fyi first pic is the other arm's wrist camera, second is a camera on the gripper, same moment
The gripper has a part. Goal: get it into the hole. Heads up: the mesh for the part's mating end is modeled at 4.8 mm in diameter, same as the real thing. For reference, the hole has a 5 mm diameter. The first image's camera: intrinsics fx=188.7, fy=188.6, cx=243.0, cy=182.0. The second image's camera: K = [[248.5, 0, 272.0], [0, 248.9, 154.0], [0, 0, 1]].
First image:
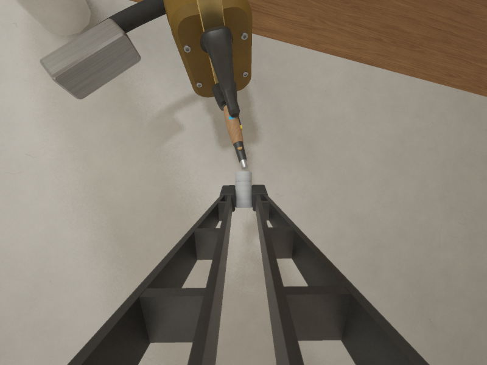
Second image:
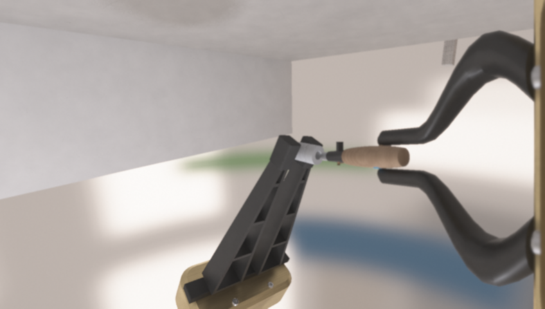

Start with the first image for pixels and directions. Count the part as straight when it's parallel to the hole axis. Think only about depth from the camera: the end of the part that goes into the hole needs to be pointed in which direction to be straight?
Away from the camera
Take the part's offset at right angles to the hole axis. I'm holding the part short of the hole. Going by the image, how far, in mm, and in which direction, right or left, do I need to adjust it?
1.1 mm, left
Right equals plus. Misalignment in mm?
1.1 mm
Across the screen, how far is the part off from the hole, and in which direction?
1.1 mm to the right
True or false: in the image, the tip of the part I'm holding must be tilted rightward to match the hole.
False
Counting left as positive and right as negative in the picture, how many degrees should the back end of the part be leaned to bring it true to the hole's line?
-14°
